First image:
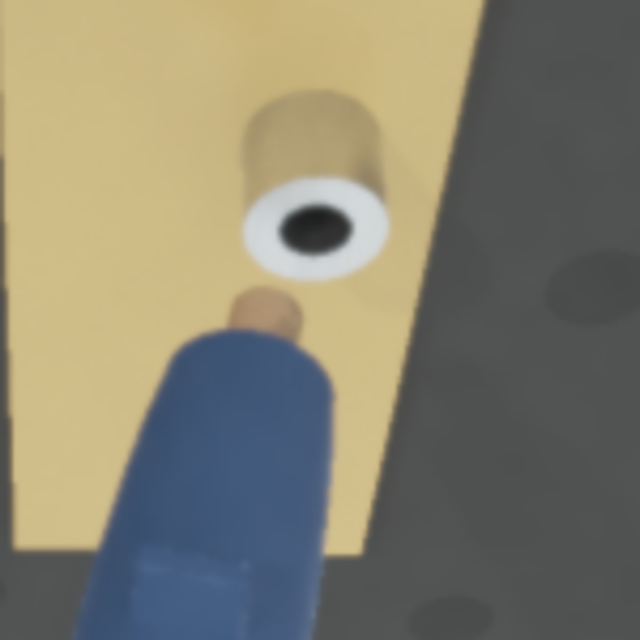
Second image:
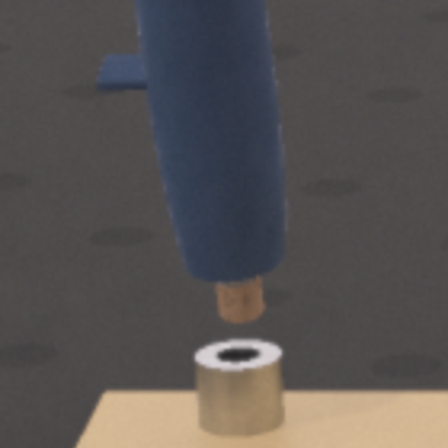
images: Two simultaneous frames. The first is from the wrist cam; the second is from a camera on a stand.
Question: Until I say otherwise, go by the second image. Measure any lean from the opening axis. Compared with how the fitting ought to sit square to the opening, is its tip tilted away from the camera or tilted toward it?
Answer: Away from the camera
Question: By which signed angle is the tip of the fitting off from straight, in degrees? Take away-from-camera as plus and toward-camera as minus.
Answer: +11.1°
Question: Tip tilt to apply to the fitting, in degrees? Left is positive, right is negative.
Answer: +4.4°
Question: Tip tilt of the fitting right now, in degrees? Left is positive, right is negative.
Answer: -4.4°
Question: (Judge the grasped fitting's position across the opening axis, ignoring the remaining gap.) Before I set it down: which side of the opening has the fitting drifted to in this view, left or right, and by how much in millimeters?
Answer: Right, 0.7 millimeters
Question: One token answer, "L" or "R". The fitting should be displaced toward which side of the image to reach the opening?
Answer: L
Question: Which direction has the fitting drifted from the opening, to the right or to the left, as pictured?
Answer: It has drifted to the right.
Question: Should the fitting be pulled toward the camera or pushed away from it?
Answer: pushed
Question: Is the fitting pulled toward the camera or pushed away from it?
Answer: pulled
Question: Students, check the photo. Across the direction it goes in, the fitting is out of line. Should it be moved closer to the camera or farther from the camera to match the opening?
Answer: Farther
